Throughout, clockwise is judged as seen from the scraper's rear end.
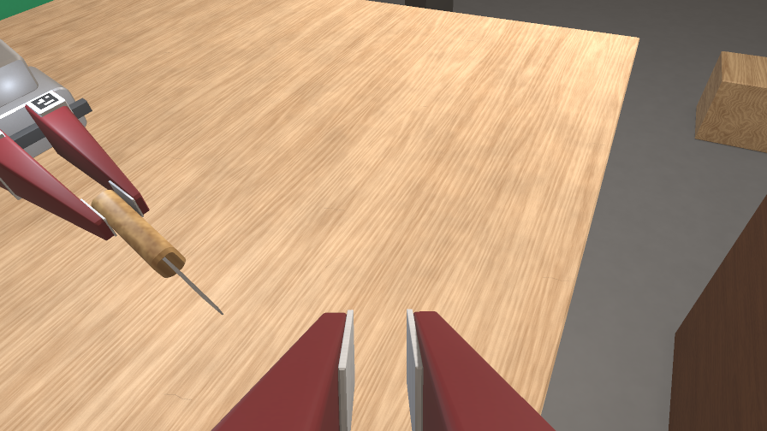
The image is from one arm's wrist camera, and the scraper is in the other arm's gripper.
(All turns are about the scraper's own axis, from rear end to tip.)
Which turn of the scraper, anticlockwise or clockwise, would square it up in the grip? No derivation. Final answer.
anticlockwise

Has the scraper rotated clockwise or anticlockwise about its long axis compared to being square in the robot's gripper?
clockwise
